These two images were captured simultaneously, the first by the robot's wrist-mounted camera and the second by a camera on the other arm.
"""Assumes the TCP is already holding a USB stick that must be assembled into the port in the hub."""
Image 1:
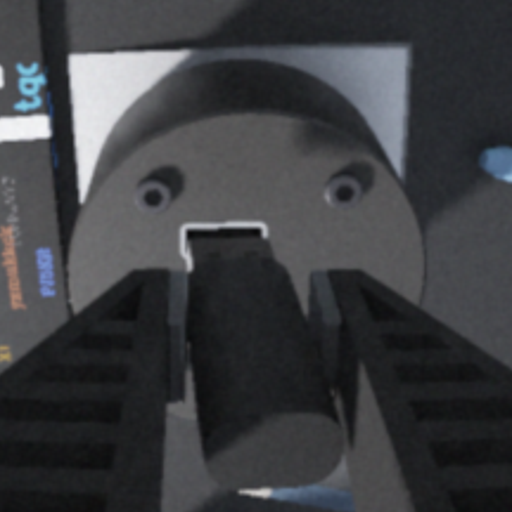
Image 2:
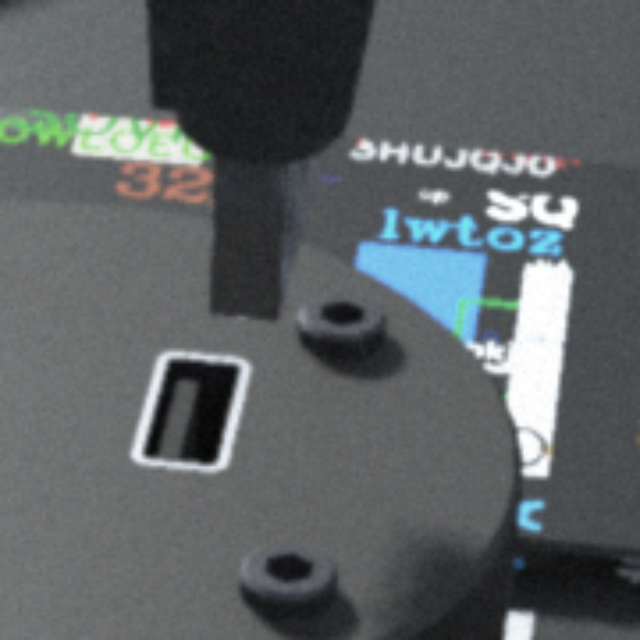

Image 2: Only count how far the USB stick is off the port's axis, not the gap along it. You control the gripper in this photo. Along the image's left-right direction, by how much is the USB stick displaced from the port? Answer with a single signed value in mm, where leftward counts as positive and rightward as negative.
-3.8 mm
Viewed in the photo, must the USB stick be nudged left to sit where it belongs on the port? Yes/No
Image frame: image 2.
Yes
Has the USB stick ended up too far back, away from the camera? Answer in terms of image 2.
No
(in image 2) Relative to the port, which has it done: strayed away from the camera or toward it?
toward
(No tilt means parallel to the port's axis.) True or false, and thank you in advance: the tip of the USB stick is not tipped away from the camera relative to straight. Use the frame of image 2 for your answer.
False
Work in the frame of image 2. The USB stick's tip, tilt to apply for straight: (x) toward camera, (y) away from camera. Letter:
x
